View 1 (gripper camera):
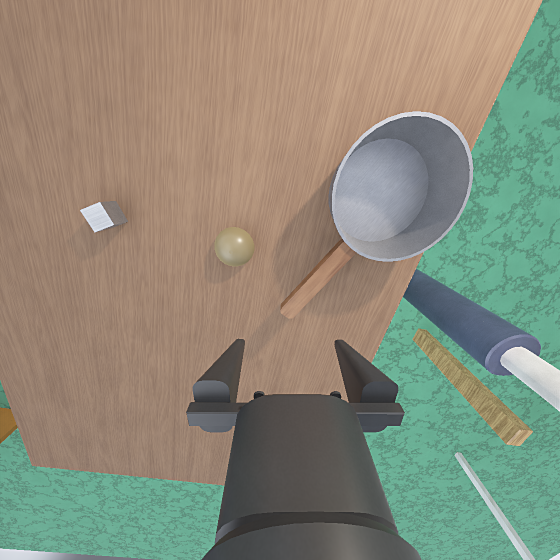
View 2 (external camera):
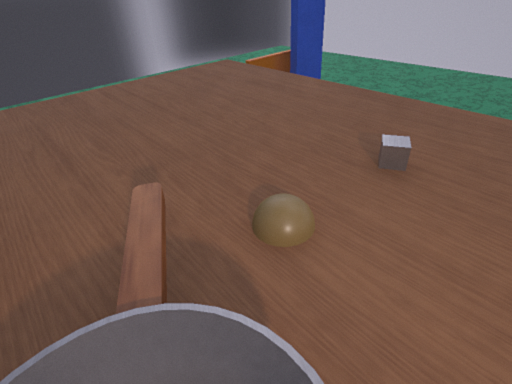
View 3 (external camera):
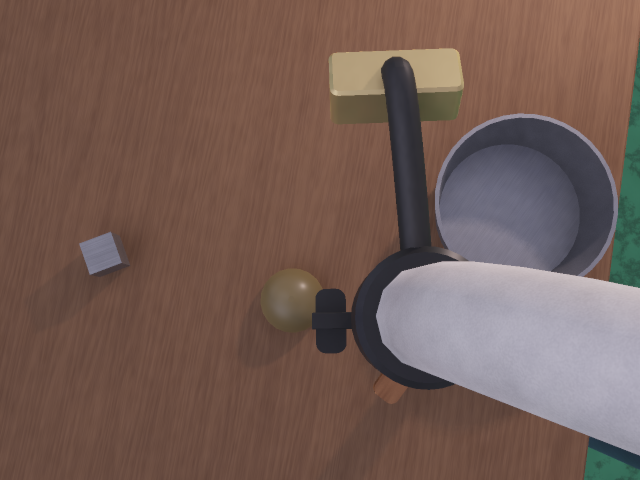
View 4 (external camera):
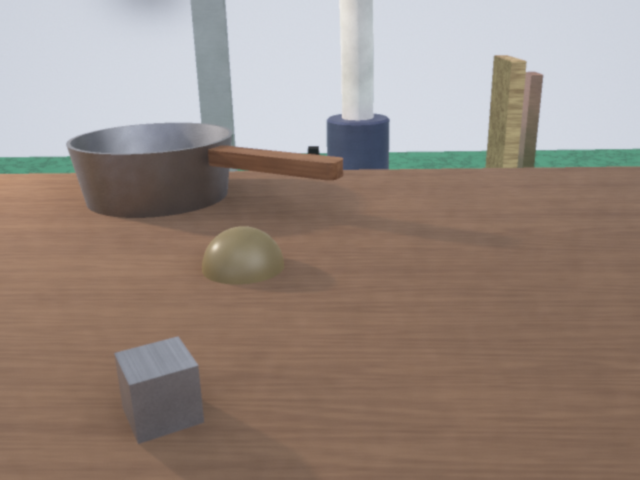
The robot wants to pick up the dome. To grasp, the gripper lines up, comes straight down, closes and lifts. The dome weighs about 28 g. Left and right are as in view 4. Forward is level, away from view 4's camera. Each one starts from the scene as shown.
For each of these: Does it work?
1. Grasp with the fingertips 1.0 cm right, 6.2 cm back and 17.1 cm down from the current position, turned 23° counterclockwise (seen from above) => No.
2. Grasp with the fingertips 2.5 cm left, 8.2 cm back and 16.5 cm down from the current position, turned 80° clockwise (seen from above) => No.
